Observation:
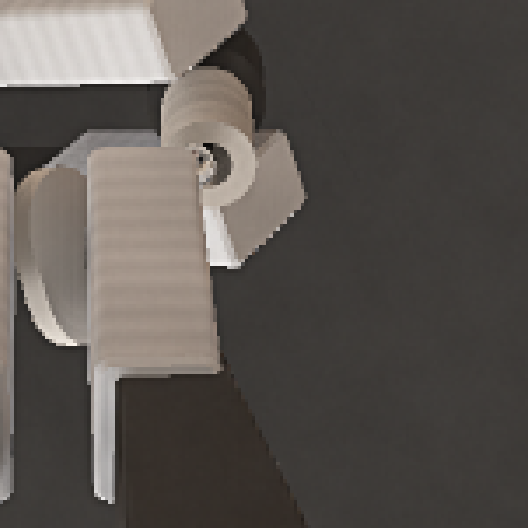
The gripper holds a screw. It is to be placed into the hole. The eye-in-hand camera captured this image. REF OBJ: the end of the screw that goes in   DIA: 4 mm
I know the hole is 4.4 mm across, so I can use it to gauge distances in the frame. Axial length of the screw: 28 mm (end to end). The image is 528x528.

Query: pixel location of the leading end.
[197, 163]
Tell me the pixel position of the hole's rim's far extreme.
[208, 187]
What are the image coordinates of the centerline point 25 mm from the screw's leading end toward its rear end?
[47, 269]
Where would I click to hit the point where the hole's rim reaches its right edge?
[232, 164]
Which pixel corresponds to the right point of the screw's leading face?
[217, 166]
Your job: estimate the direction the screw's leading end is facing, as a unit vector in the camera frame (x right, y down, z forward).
[0.54, -0.41, 0.74]
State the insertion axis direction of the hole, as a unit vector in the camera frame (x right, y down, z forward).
[0.05, -0.49, 0.87]
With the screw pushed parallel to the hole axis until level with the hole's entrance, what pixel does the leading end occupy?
[197, 158]
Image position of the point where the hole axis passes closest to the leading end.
[208, 170]
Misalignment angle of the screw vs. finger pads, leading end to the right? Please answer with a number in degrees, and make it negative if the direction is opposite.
33
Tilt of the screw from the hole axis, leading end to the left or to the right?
Right
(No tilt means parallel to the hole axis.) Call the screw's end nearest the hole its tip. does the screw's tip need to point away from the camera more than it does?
no
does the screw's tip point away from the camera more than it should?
yes
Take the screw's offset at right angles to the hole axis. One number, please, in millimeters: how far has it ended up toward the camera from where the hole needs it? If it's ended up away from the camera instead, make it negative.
+0.7 mm
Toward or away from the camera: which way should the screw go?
Away from the camera
